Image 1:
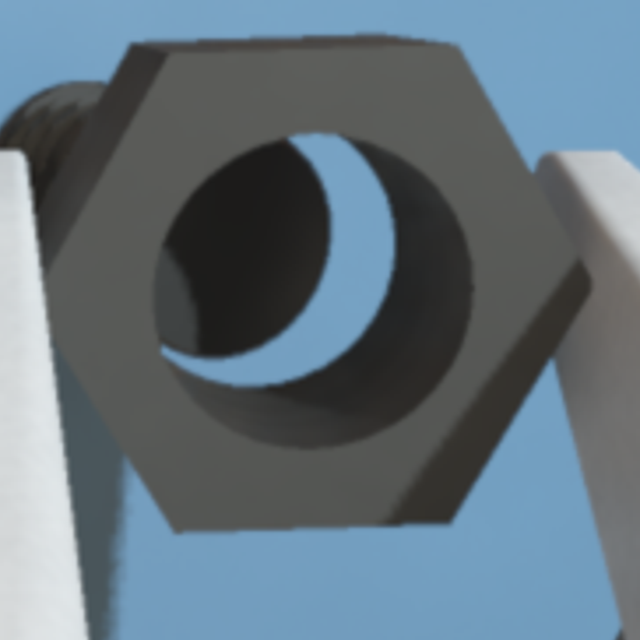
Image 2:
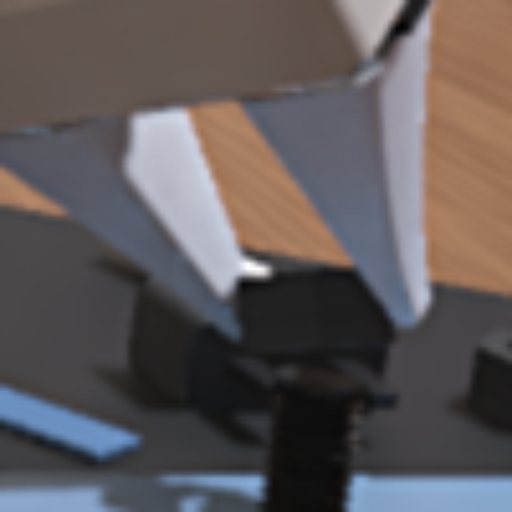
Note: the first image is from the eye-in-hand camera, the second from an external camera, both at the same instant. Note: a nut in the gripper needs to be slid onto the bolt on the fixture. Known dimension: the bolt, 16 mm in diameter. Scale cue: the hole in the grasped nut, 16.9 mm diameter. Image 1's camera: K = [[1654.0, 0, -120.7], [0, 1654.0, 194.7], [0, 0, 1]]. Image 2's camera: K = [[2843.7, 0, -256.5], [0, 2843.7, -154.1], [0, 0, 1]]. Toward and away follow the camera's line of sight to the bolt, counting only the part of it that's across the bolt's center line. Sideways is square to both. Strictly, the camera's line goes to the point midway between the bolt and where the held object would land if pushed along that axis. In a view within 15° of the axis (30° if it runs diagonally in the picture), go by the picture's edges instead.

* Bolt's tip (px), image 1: (230, 245)
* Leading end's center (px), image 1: (254, 249)
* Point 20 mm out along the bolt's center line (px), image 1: (422, 326)
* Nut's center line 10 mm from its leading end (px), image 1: (296, 281)
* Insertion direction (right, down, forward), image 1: [-0.30, -0.18, 0.94]
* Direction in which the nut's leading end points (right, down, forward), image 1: [0.00, -0.14, 0.99]
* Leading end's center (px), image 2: (319, 350)
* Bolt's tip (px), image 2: (319, 377)
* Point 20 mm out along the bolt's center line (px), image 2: (332, 262)
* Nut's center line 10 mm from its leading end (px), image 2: (312, 291)
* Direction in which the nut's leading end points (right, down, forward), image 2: [0.08, 0.98, -0.19]
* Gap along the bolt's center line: 4 mm
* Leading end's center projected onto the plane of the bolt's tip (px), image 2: (316, 375)
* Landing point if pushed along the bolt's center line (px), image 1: (218, 234)

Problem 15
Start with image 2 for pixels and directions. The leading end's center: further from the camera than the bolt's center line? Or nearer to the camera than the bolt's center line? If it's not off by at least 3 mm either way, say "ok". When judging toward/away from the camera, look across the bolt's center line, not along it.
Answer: ok

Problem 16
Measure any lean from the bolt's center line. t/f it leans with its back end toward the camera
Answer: false

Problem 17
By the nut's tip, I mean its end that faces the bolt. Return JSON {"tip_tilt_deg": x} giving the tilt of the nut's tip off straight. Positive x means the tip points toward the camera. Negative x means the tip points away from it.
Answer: {"tip_tilt_deg": 11.6}

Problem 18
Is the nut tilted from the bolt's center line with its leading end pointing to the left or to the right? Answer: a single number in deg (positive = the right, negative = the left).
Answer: +13.6

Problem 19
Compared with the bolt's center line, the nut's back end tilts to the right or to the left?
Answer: Left

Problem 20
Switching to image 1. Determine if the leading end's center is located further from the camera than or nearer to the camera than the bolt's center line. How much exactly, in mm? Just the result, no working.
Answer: Nearer, 1 mm
